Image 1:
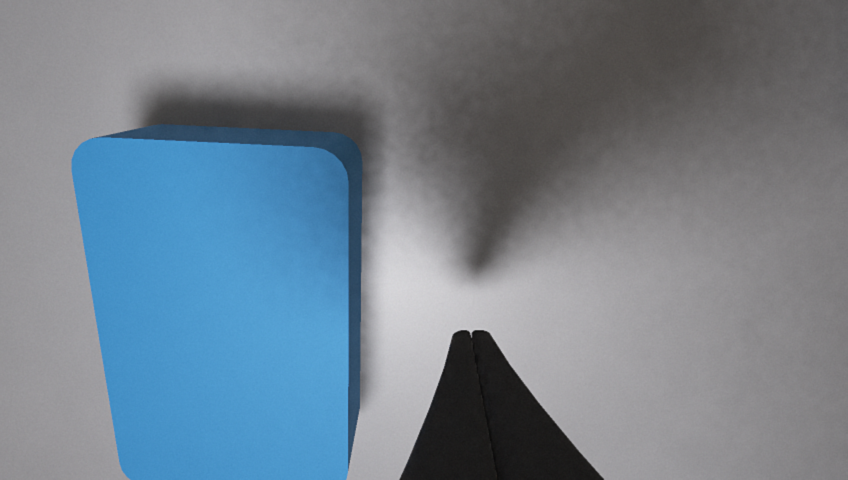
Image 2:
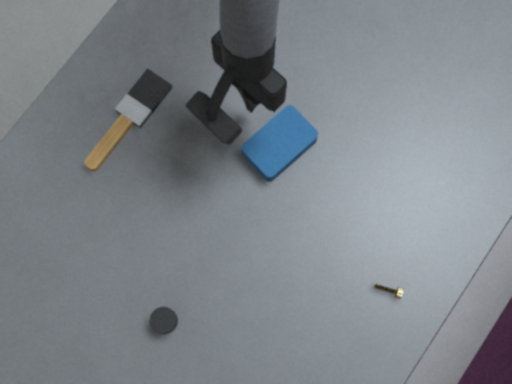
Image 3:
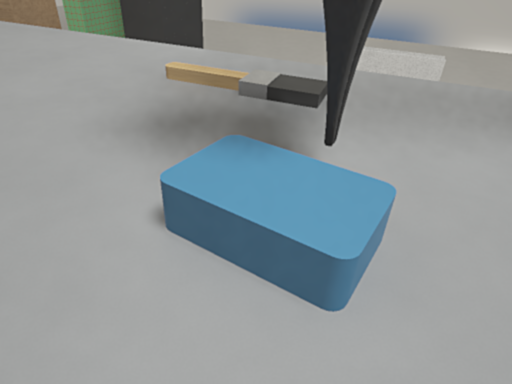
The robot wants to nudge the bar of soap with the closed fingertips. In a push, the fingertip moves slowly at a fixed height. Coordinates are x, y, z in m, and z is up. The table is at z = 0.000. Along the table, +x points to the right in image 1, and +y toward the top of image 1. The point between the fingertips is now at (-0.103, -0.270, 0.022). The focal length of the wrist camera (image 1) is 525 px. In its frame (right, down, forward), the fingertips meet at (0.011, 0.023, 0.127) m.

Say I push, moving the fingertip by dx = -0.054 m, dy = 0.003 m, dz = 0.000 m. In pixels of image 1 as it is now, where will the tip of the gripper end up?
(244, 325)

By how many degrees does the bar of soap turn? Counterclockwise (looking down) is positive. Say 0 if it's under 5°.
0
